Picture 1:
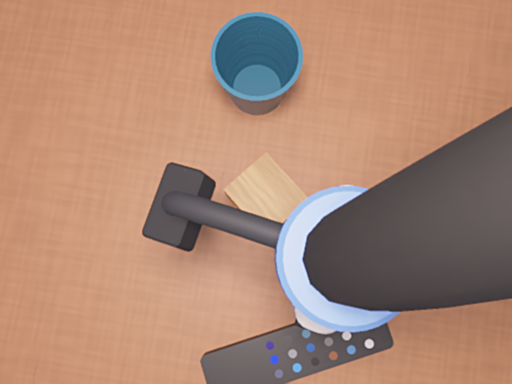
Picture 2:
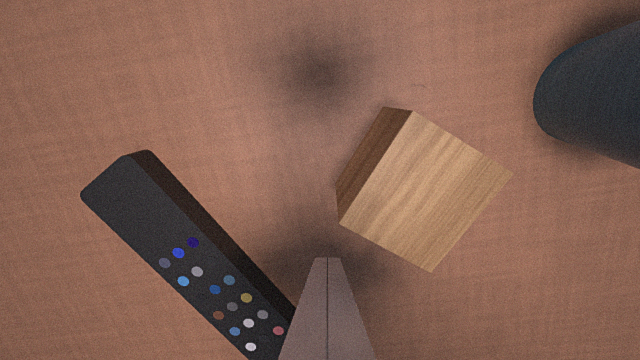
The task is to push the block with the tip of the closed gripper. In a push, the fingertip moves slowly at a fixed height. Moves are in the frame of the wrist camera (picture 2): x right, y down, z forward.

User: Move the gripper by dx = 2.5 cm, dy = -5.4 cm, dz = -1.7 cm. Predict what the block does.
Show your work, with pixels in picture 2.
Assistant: The push goes from (327, 261) to (377, 164).
In picture 2, it goes mostly up.
The center of mass is at (403, 179).
The push's line passes left of the center of mass.
Pushing up, left of the center of mass, turns it clockwise.
Answer: It slides, and turns clockwise by about 25° (seen from above).
